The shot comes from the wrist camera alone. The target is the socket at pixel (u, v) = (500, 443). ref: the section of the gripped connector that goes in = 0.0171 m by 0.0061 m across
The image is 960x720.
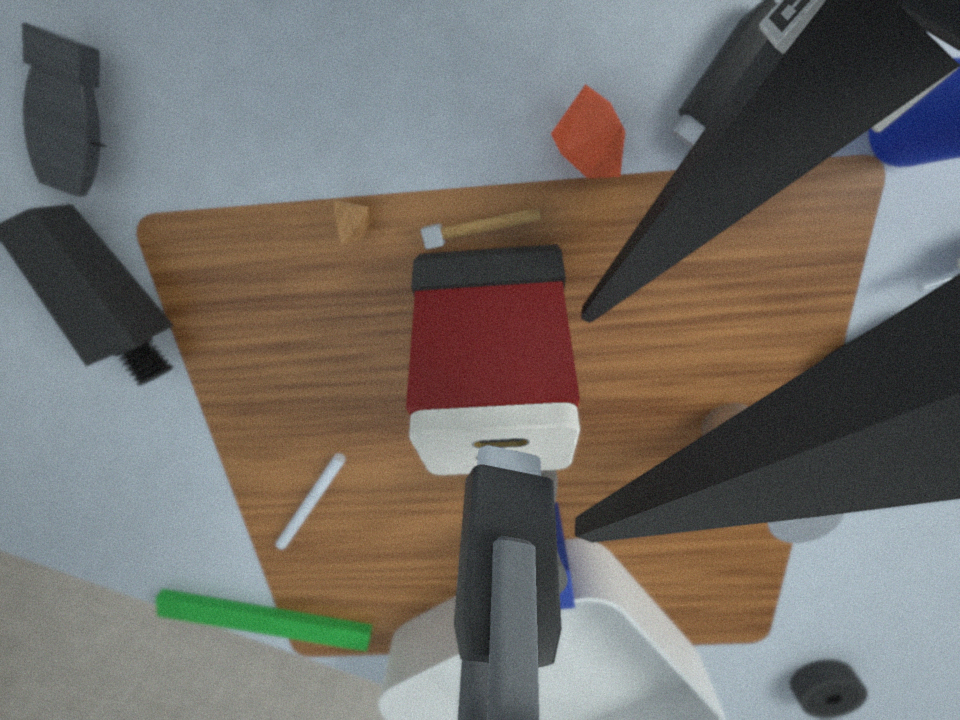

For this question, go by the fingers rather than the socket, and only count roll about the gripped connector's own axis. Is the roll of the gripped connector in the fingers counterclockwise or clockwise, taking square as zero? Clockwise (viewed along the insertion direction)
Counterclockwise
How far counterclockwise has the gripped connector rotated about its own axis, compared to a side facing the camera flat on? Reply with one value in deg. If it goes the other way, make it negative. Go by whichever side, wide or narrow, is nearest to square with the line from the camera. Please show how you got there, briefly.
Across its tip, its midline runs from (478, 448) to (539, 461)
Square to the camera, that would run from (477, 454) to (541, 456)
So it's rolled about 20° clockwise
Answer: -20
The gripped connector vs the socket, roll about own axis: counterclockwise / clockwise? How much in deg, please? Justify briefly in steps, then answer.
Across its tip, its midline runs from (478, 448) to (539, 461)
Matched to the socket, that would run from (477, 455) to (541, 455)
So it's rolled about 22° clockwise
Answer: Clockwise, 22 degrees
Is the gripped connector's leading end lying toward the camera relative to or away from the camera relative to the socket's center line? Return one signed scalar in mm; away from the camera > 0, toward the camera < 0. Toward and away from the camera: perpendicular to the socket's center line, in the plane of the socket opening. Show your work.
Tip at (509, 455), socket at (500, 443)
Gap along the axis ≈ 13.7 mm
Pushed straight in, it lands at (507, 408)
Its miss has a component of 34.7 px toward the camera
Scale that way ≈ 1.32 px/mm
Offset = 34.7 / 1.32 = 26.3 mm
Answer: -26.3
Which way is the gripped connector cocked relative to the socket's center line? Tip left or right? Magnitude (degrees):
Right, 3 degrees
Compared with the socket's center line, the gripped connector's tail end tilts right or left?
Left
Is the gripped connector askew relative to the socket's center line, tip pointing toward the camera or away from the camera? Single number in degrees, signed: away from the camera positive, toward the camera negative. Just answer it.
9
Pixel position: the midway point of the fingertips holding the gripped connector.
(500, 550)
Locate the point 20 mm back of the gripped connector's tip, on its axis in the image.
(508, 531)
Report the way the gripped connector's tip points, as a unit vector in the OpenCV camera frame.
[0.04, -0.75, 0.66]
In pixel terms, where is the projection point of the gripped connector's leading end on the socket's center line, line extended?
(502, 484)
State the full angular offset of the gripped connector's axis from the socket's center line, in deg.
10 degrees
